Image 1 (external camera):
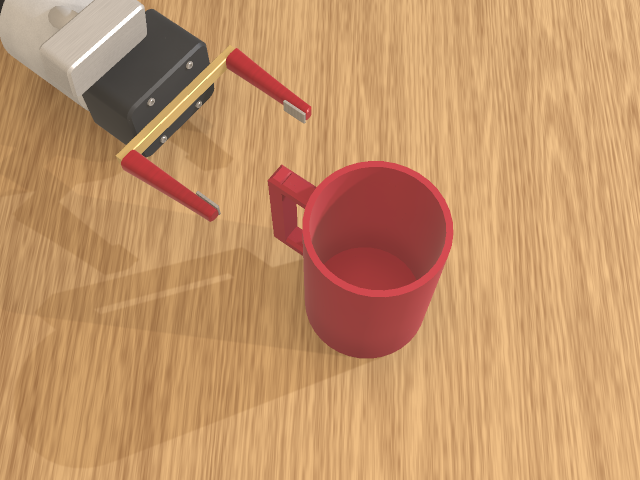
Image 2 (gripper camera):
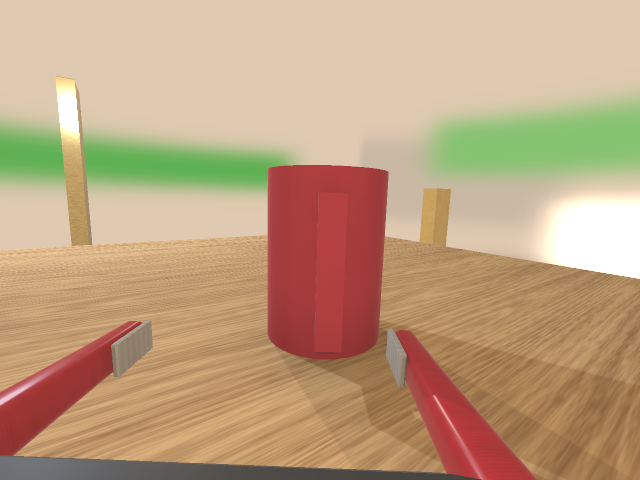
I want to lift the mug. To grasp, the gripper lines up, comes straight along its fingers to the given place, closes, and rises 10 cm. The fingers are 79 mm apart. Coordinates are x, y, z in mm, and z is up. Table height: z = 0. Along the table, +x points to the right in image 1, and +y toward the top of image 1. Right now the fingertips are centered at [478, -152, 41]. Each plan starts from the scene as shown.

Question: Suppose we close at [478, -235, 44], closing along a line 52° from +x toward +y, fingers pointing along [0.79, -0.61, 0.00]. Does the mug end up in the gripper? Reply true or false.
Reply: false

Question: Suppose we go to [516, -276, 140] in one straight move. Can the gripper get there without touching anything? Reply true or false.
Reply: false

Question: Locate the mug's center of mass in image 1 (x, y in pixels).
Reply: [360, 265]

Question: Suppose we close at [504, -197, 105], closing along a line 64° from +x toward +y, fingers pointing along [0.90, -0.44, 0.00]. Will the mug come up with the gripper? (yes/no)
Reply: no

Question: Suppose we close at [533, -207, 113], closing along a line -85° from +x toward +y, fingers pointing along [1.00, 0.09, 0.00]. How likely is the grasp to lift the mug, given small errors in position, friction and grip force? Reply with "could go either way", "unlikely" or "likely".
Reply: unlikely

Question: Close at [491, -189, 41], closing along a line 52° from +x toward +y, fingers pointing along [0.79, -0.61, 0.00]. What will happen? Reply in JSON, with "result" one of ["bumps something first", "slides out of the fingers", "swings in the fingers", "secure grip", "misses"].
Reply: {"result": "secure grip"}

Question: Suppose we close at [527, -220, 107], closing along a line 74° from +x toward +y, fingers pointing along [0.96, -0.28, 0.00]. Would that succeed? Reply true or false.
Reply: true

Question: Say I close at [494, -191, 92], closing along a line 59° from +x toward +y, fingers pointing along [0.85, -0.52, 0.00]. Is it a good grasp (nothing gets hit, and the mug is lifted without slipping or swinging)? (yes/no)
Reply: yes

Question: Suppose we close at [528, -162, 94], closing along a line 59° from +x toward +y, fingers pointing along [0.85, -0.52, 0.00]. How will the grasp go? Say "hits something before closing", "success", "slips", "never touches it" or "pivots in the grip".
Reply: hits something before closing
